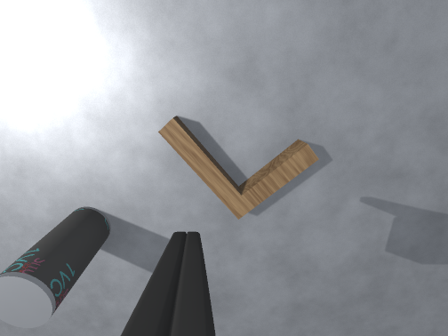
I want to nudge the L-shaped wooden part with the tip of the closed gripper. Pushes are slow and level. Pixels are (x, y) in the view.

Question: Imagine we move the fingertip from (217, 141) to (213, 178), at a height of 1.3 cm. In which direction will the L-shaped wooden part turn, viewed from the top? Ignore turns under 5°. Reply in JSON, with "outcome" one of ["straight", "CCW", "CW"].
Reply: {"outcome": "CCW"}
